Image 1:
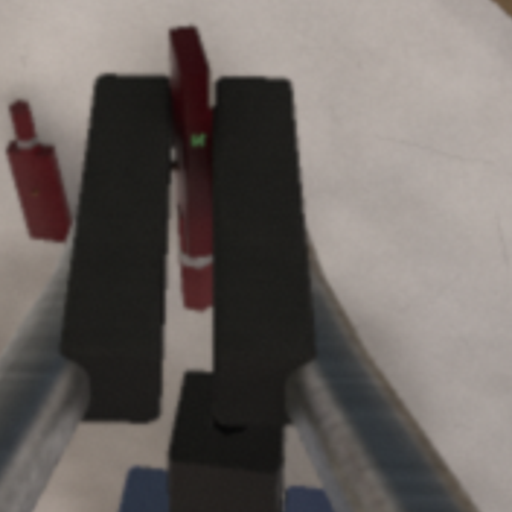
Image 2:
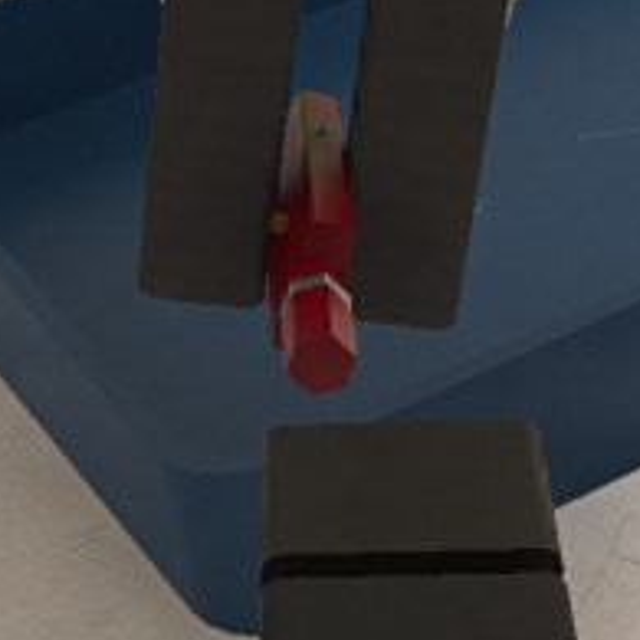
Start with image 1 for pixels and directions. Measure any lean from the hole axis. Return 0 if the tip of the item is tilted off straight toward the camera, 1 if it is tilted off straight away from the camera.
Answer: 0
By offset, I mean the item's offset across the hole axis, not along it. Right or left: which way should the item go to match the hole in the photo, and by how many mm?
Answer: Right, 3.8 mm
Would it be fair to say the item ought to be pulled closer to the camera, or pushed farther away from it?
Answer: pulled
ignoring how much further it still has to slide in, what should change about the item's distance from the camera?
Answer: make it closer
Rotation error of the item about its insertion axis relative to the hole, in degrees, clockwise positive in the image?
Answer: -18
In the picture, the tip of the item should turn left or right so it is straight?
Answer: left
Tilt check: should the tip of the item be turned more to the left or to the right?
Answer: left
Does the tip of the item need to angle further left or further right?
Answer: Further left
